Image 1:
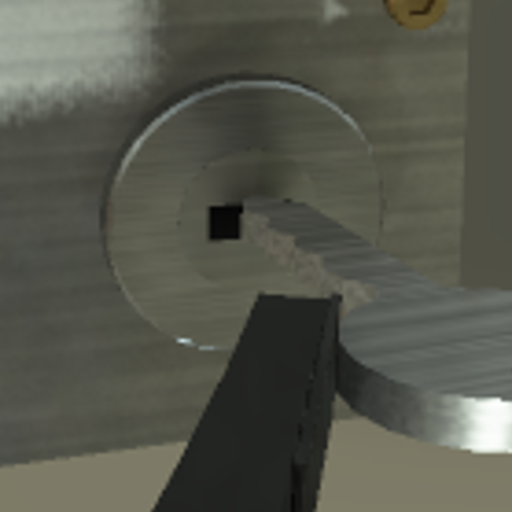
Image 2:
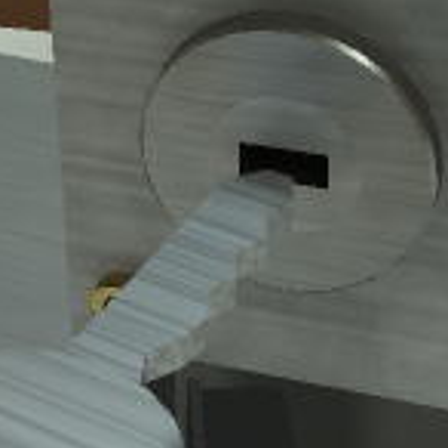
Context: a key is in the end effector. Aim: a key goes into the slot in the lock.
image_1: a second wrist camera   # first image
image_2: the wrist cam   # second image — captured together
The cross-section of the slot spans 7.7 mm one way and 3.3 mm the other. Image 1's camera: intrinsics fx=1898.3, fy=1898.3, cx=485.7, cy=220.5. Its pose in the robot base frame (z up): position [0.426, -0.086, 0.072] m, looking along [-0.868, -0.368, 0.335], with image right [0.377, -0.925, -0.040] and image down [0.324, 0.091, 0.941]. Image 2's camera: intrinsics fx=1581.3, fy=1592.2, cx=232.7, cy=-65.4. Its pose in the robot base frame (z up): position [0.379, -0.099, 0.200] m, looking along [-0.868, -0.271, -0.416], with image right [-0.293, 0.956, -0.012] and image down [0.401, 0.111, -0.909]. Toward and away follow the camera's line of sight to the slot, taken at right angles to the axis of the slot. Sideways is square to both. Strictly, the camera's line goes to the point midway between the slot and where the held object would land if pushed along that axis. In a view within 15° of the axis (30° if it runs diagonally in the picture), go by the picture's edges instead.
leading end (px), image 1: (253, 212)
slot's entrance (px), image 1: (250, 220)
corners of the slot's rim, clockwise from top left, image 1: (207, 206), (291, 199), (291, 233), (208, 241)
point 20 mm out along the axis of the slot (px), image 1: (317, 301)
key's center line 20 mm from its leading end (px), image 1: (366, 285)
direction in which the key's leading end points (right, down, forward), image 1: [-0.55, -0.29, 0.78]
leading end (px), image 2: (280, 187)
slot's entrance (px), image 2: (283, 165)
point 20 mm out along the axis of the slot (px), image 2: (209, 313)
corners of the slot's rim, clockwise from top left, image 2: (238, 141), (328, 155), (328, 189), (239, 174)
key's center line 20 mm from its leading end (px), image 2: (156, 328)
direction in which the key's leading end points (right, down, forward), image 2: [0.47, -0.38, 0.80]
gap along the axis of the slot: 1.4 mm
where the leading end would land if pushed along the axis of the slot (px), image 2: (284, 178)
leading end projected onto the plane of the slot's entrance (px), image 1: (248, 207)
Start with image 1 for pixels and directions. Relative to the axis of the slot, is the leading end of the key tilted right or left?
left
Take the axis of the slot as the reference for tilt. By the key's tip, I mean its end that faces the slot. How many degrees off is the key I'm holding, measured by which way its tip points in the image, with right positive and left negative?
-11°
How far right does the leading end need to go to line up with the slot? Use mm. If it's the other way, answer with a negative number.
0.1
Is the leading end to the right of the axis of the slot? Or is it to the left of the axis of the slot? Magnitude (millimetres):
0.1 mm left
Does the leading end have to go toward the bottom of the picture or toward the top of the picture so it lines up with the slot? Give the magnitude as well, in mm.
1.2 mm down
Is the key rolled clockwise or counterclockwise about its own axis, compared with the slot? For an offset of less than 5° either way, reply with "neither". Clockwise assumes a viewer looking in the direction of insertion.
neither
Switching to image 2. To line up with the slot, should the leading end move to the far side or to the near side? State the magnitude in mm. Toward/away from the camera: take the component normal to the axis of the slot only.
1.1 mm to the near side
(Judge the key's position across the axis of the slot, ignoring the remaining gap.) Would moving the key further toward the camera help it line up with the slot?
Yes
